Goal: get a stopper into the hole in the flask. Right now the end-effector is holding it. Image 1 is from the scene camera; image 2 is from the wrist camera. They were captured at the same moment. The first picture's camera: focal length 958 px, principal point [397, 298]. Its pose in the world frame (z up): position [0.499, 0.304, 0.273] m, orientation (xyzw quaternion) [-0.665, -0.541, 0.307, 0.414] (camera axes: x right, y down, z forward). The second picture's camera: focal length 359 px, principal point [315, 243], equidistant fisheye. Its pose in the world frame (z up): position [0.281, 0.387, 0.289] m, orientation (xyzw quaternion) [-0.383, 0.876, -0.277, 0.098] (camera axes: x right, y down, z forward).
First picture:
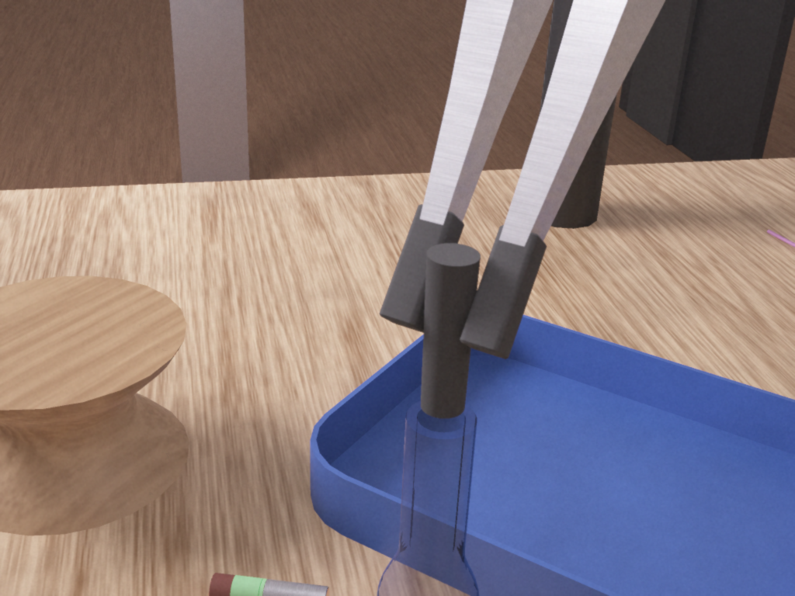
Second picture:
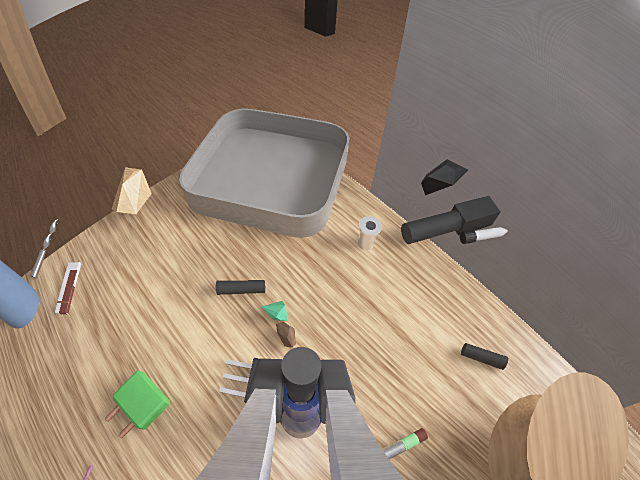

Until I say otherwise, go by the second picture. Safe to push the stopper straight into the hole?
Yes. It's lined up and straight, so guide it straight in.
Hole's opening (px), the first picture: [441, 417]
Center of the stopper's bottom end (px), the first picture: [442, 405]
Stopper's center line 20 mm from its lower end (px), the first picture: [447, 339]
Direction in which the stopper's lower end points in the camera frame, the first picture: [-0.04, 0.88, 0.47]
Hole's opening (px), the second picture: [300, 390]
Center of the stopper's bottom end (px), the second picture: [300, 389]
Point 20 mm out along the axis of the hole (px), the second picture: [301, 381]
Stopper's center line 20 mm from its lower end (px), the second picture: [301, 380]
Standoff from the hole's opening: 3.7 mm
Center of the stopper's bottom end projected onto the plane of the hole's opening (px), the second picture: [300, 391]
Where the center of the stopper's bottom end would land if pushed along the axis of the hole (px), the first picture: [441, 417]
